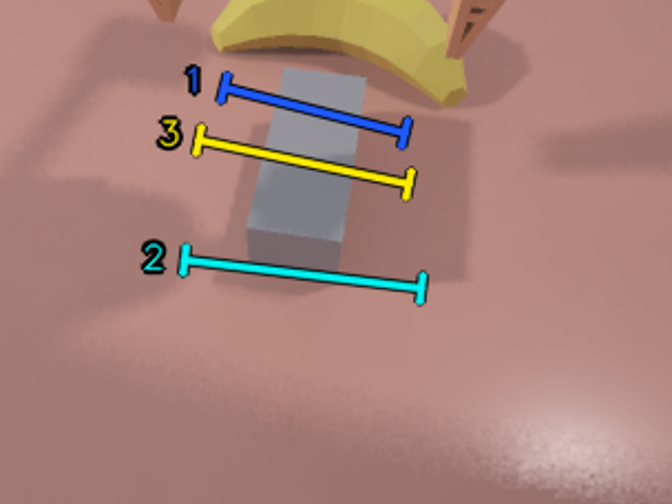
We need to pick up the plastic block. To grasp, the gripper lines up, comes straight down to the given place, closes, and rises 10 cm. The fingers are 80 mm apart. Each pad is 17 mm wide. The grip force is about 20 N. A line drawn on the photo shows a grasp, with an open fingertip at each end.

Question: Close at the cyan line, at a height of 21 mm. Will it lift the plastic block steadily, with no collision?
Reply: No
